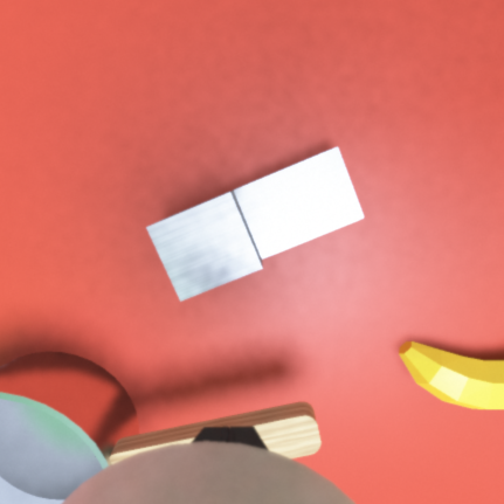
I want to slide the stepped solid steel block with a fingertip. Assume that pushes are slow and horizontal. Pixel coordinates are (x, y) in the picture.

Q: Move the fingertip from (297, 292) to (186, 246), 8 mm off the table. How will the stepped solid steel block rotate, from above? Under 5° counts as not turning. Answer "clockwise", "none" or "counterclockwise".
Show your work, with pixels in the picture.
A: In the picture, it goes mostly left.
The center of mass is at (240, 228).
The push's line passes below the center of mass.
Pushing left, below the center of mass, turns it clockwise.
Answer: clockwise
